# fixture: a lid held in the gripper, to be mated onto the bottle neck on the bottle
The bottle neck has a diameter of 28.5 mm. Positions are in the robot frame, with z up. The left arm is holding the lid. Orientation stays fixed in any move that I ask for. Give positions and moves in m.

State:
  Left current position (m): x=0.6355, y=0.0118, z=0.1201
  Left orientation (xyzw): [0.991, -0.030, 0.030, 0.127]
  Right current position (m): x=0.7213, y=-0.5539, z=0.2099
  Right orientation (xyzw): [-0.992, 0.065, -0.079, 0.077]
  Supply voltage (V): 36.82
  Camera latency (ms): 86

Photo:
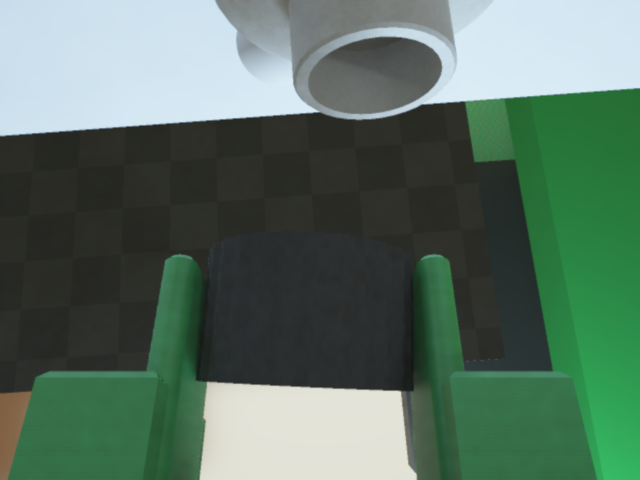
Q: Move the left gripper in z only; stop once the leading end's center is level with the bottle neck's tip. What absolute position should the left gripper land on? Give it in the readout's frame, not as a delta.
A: x=0.6355, y=0.0118, z=0.0896
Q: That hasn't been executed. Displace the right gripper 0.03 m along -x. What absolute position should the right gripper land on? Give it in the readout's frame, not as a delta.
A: x=0.6913, y=-0.5539, z=0.2099
